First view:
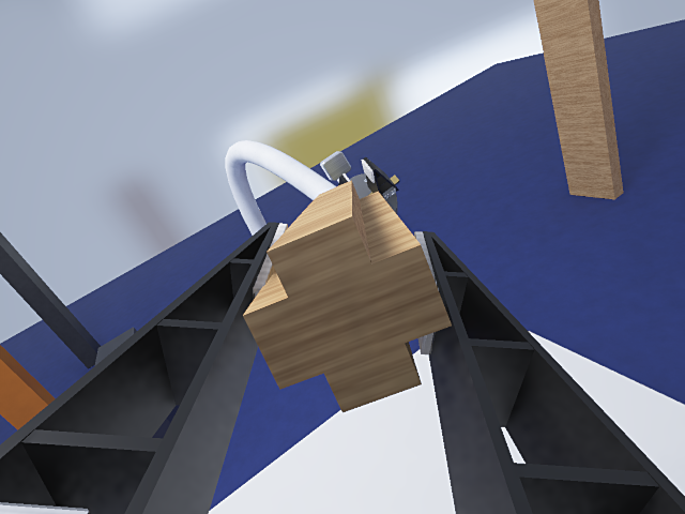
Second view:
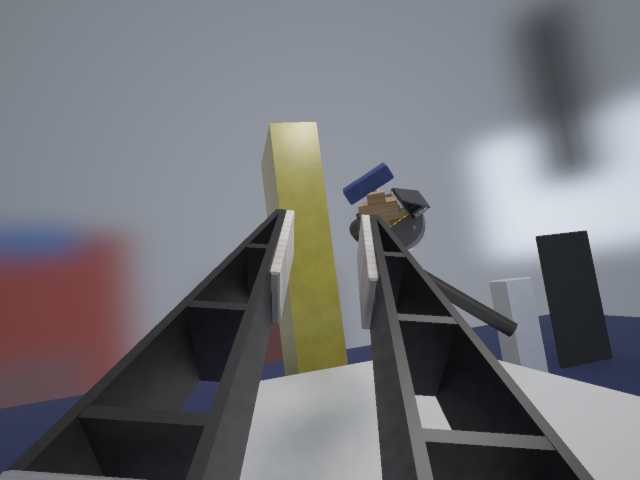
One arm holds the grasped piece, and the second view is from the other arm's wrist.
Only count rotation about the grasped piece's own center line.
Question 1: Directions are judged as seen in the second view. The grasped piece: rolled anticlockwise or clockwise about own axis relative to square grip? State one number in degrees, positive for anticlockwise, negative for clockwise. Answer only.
-26
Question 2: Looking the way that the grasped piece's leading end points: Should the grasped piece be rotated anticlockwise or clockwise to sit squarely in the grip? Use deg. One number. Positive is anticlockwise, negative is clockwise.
-26
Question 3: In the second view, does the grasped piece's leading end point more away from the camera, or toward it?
Toward
